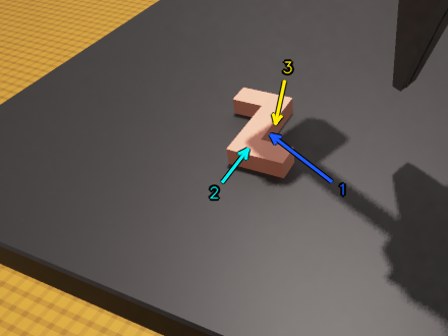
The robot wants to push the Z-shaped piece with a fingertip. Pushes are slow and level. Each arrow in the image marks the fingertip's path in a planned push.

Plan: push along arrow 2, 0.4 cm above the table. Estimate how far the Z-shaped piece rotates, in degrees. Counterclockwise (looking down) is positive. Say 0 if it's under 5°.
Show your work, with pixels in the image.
The push goes from (222, 181) to (247, 149).
In the image, it goes mostly up.
The center of mass is at (262, 129).
The push's line passes through the center of mass.
Pushing up, through the center of mass, slides it with almost no turn.
Answer: 0
